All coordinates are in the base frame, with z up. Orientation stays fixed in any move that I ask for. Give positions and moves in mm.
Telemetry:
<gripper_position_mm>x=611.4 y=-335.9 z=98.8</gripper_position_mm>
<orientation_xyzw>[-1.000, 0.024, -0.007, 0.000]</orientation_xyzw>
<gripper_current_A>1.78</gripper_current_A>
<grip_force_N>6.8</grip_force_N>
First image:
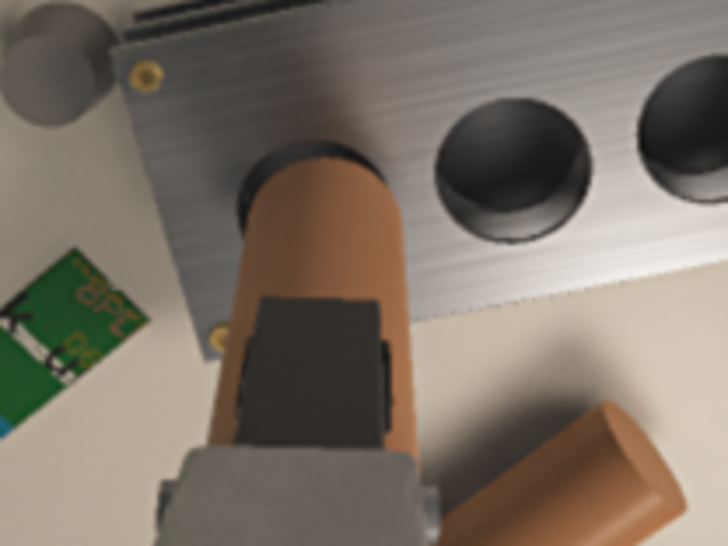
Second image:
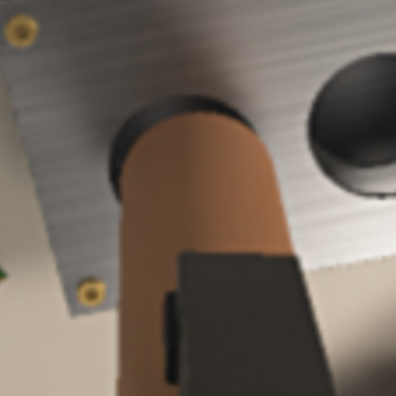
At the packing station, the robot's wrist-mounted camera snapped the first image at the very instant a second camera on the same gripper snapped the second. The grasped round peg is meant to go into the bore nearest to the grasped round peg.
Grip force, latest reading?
6.8 N
